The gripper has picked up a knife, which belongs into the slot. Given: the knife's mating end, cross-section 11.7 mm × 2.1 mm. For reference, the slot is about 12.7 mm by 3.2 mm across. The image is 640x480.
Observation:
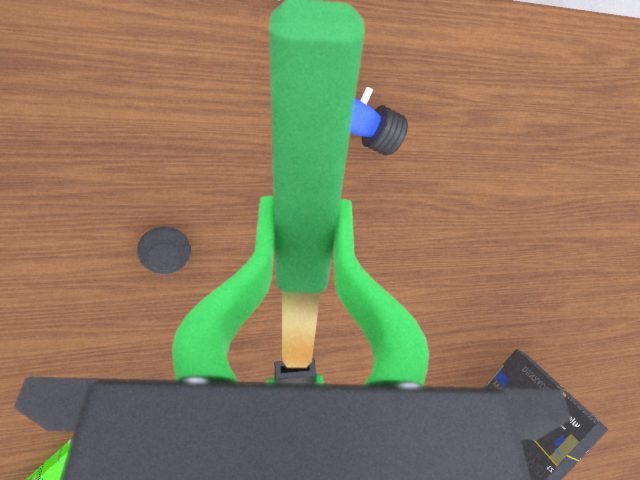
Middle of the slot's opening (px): (295, 368)
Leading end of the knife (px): (296, 366)
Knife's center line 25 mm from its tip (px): (298, 339)
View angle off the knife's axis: 22°
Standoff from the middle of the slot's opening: 1.0 cm
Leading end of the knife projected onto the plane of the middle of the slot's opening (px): (295, 375)
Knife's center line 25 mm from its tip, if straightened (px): (298, 339)

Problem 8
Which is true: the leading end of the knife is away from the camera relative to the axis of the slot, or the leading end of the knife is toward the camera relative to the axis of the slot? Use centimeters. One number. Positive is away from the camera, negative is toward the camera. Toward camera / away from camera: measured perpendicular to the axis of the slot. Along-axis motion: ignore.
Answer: -0.3

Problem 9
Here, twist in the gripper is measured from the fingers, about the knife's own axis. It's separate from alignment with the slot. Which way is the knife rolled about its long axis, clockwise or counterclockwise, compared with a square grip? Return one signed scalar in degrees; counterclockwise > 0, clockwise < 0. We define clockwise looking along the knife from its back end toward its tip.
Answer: 0

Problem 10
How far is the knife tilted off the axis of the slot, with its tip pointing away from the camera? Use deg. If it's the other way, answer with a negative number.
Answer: 0

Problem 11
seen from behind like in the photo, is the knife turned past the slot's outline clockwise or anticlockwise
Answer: clockwise

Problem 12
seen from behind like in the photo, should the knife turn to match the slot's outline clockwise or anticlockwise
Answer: anticlockwise

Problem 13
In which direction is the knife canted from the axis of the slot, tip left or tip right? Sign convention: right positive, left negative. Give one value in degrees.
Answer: 0

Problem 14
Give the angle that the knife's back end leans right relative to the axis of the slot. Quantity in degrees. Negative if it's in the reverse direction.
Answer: 0
